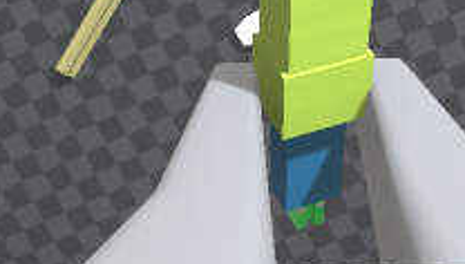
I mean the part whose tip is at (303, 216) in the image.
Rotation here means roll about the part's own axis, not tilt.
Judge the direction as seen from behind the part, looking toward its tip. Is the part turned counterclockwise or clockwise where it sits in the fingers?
counterclockwise
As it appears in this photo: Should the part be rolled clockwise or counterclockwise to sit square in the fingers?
clockwise
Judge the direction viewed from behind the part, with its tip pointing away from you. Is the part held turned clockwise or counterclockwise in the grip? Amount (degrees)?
20° counterclockwise
